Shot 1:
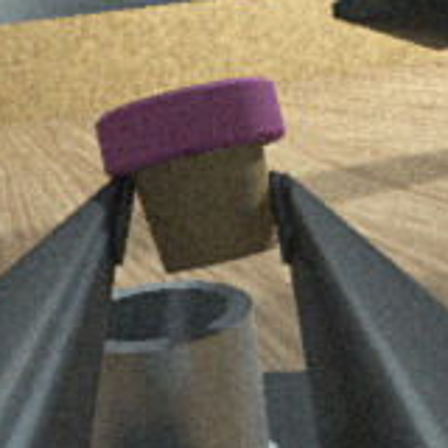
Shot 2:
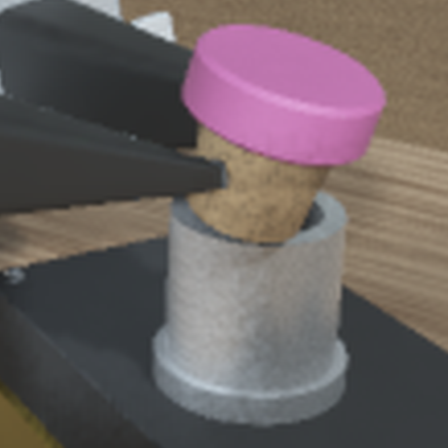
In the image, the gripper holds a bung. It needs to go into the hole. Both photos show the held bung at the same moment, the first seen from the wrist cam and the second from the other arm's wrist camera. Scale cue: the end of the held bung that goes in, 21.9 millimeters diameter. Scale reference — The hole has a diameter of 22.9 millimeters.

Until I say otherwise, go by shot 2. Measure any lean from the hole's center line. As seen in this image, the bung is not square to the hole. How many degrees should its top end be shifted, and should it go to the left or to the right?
14 degrees, to the left
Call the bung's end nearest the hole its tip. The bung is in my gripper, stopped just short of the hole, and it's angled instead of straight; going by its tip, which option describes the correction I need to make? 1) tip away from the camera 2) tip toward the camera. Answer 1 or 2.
2
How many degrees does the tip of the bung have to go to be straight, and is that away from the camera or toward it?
4°, toward the camera
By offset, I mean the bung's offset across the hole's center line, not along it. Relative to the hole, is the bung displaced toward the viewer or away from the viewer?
Toward the viewer
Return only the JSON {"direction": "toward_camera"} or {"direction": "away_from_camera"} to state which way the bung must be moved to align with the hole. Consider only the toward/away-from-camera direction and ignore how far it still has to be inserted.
{"direction": "away_from_camera"}
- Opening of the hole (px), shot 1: (155, 312)
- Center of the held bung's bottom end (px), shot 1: (221, 260)
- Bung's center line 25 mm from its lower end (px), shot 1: (186, 112)
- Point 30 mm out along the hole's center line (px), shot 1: (130, 123)
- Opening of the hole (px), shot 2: (257, 209)
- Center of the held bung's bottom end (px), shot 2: (243, 211)
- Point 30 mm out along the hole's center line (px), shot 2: (267, 43)
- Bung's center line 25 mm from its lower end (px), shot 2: (288, 76)
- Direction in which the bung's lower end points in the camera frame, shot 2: [-0.24, 0.88, 0.41]
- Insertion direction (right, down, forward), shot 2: [-0.01, 0.95, 0.32]
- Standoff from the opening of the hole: 0.005 m
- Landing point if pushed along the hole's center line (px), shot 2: (241, 239)
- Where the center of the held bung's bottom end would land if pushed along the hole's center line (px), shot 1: (224, 288)
